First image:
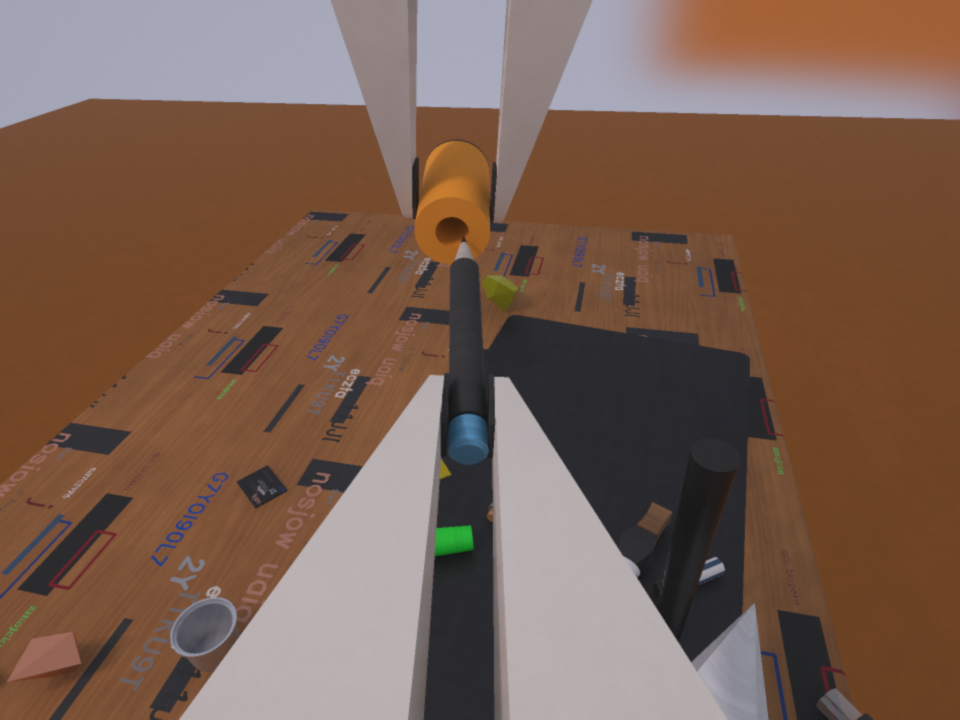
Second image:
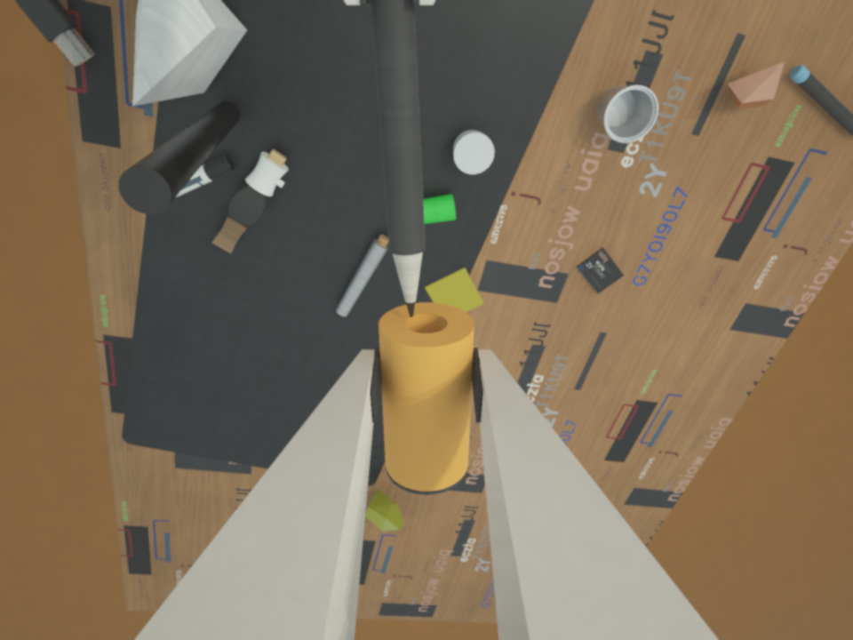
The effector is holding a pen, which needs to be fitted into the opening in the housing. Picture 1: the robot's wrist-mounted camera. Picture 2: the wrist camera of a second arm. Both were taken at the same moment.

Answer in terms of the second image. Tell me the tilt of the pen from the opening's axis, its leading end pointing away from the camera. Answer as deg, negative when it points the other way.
-2
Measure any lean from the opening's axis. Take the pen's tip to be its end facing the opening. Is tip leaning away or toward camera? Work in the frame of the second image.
toward
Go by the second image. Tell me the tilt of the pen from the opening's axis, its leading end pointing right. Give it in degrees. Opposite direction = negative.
+2
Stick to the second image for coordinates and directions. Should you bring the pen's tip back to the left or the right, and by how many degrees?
The left, 2°
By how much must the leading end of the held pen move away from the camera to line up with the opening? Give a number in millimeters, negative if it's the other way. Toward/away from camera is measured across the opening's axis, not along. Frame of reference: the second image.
-1.2
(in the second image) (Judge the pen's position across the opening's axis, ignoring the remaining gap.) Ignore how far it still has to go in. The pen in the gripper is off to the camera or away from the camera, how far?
Away from the camera, 1.2 mm.
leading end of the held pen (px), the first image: x=463, y=238
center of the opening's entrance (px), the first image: x=452, y=232
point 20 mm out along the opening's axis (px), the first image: x=449, y=265
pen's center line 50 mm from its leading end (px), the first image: x=466, y=339
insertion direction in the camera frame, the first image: [0.01, -0.65, 0.76]
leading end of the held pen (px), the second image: x=411, y=316
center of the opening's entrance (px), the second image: x=426, y=323
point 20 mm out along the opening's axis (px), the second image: x=426, y=248
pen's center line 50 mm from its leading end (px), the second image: x=398, y=106
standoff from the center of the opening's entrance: 1.2 mm
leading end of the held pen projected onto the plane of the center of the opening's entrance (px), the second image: x=411, y=321
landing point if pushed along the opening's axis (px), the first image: x=463, y=236
